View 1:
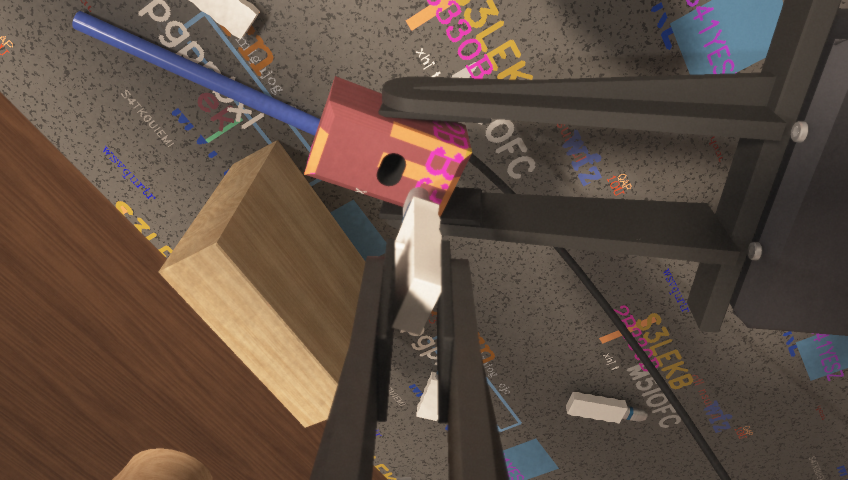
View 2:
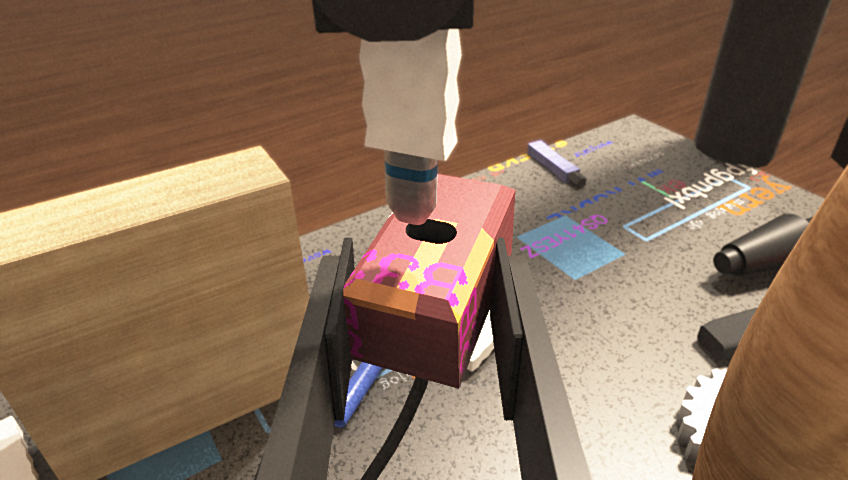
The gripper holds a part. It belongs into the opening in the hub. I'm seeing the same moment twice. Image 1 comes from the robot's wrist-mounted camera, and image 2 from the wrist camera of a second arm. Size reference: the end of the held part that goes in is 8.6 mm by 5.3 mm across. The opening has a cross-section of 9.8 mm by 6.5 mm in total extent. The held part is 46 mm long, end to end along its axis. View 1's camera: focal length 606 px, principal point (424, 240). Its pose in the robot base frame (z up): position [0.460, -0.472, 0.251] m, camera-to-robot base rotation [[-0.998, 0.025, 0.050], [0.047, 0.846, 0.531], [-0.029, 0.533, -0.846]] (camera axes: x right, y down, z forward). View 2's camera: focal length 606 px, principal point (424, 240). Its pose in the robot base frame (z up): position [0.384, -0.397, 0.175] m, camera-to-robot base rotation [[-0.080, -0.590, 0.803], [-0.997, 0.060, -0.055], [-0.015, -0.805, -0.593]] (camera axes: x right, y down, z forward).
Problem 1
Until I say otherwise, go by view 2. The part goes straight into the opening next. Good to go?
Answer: No. Tilt the part's back end 3.4° to the left, pivoting on its tip. Shift the part 0.34 cm to the right and 0.61 cm further from the camera. Then guide it straight in.

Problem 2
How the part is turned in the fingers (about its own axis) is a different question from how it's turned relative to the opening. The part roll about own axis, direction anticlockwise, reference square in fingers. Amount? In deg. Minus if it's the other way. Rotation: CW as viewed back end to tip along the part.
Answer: -18.8
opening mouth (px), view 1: (391, 169)
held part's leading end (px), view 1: (416, 196)
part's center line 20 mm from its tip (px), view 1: (416, 237)
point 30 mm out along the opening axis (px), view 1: (390, 234)
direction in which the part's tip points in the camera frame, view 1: [-0.01, -0.51, 0.86]
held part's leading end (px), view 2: (411, 217)
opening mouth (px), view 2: (431, 230)
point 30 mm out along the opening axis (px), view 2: (423, 81)
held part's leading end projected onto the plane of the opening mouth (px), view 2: (414, 253)
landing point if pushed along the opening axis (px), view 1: (415, 180)

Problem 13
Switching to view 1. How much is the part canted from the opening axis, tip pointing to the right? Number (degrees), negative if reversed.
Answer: 1.5

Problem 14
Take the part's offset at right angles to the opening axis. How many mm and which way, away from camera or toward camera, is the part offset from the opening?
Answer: 3.3 mm away from the camera.

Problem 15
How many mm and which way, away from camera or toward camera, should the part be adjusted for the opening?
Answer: 3.3 mm toward the camera.
